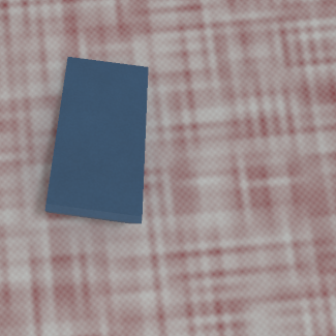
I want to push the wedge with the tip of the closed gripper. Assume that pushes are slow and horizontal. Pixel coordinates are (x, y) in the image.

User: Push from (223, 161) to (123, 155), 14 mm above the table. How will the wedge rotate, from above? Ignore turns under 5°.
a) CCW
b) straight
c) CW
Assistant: b

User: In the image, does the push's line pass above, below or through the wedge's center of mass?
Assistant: Through it

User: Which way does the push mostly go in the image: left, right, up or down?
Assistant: left
